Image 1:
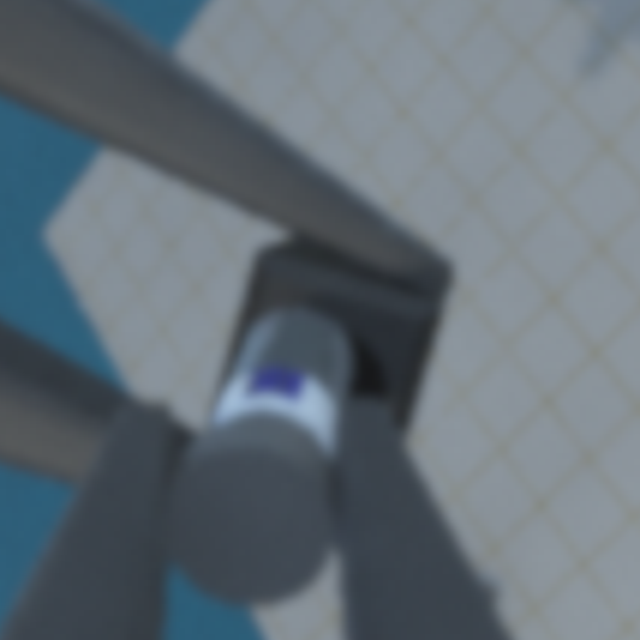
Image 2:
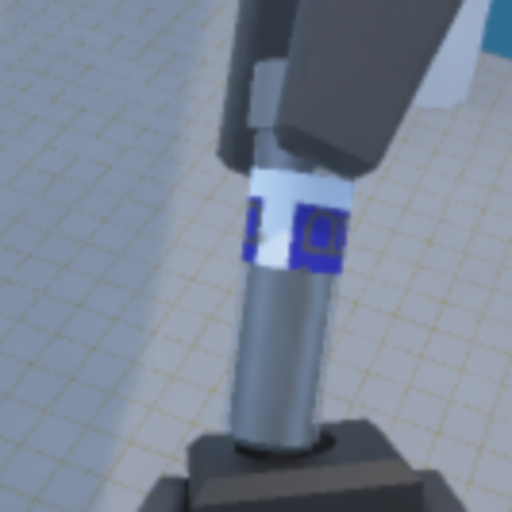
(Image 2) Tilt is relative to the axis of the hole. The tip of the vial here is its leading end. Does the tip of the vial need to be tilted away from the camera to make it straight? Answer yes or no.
yes
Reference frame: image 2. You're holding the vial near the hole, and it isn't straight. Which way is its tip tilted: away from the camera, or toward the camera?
toward
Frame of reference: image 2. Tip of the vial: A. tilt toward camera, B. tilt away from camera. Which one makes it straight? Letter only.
B
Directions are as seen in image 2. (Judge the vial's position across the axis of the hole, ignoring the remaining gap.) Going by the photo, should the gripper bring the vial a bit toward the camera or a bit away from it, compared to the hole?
A bit away from the camera, 5 mm.
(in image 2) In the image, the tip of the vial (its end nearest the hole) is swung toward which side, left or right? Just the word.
left
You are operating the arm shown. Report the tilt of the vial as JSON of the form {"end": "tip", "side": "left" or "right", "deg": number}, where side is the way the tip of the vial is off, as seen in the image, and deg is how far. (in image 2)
{"end": "tip", "side": "left", "deg": 11}
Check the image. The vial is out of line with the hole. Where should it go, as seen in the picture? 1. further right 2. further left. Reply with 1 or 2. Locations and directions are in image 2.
1
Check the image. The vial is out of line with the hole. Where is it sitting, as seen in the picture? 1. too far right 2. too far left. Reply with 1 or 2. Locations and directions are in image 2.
2
